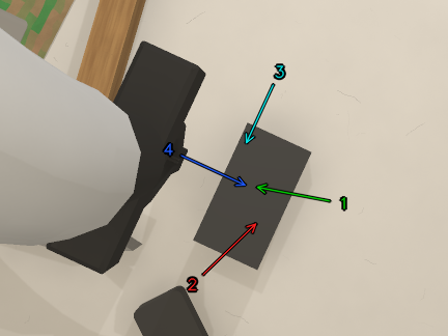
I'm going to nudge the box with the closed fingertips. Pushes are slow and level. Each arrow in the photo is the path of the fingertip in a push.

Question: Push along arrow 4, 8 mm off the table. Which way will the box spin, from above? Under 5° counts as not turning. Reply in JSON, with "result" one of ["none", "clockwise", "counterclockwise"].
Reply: {"result": "none"}
